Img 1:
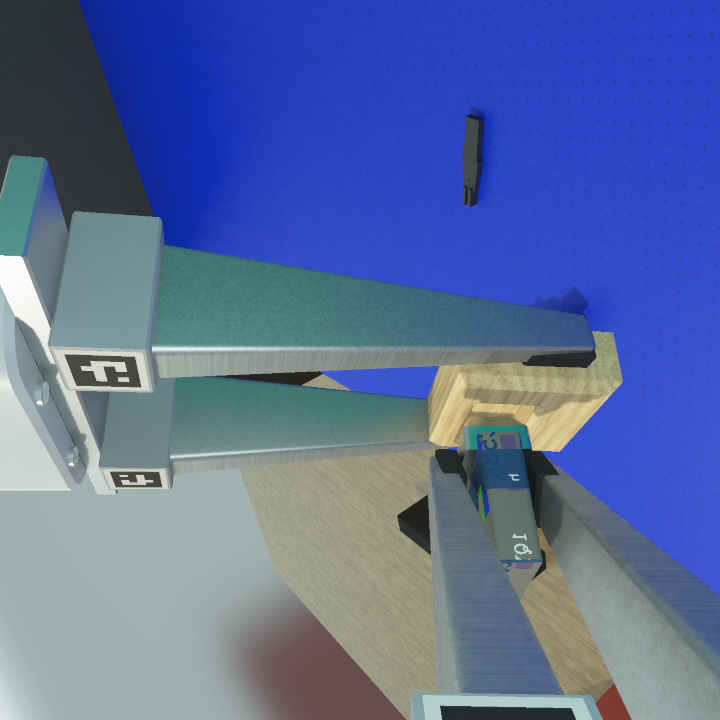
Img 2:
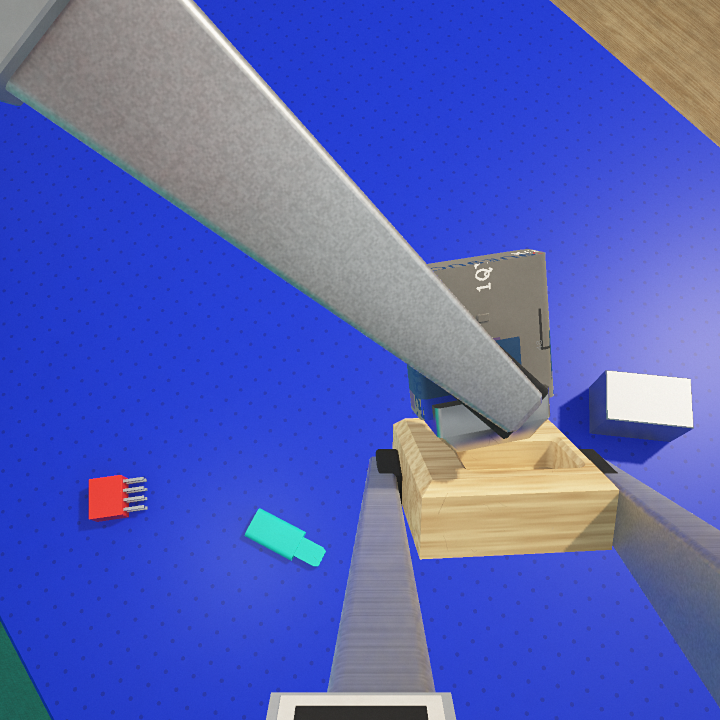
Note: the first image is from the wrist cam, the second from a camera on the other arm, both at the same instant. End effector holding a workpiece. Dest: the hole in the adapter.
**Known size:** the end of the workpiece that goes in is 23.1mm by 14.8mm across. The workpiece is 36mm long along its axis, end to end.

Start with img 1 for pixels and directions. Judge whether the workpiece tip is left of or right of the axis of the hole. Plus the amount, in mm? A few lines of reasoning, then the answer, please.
Tip at [485, 434], hole at [495, 426]
Gap along the axis ≈ 6.1 mm
Pushed straight in, it lands at [483, 411]
Its miss has a component of 10.5 px left
Scale that way ≈ 4.04 px/mm
Offset = 10.5 / 4.04 = 2.6 mm
So: left, 2.6 mm

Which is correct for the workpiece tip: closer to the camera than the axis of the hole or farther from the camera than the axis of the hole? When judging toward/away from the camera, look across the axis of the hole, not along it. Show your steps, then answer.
Img 1: tip at [485, 434], hole at [495, 426]
Img 2: tip at [484, 436], hole at [514, 452]
Let g be the gap along the axis, d the offset away from img 1's camera, and s the offset to the right in img 1
s ≈ -2.6 mm
In img 1 it looks 1.8 mm out along the axis: 0.92 g + 0.4 d = 1.8
In img 2 it looks -6.2 mm across the axis (right is positive): 0.81 d - 0.59 s = -6.2
Solving: g = 6.1 mm, d = -9.5 mm
So: closer

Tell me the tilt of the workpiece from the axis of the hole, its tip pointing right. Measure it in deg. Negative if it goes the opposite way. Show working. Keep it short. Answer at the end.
Tip at [485, 434]
30 mm back along its center line: [503, 555]
If it were straight, that would be at [496, 560]
The difference has a component of 7.9 px right
At about 4.69 px/mm, that's 7.9 / 4.69 = 1.7 mm
Its back end leans asin(1.7 / 30) = 3° that way, so its tip points left
So: -3

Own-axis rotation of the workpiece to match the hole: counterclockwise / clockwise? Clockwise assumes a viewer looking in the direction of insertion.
clockwise

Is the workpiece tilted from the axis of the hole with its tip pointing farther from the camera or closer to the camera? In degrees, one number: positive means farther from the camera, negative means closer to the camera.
7

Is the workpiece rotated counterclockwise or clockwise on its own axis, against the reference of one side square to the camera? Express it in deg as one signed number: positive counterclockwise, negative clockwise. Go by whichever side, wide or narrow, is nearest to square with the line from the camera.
-13
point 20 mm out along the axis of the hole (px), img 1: [502, 502]
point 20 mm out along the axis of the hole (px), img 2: [521, 363]
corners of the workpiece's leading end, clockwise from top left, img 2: [439, 434], [511, 420], [531, 437], [455, 452]
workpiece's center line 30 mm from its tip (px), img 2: [472, 292]
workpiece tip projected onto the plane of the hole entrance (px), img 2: [482, 463]
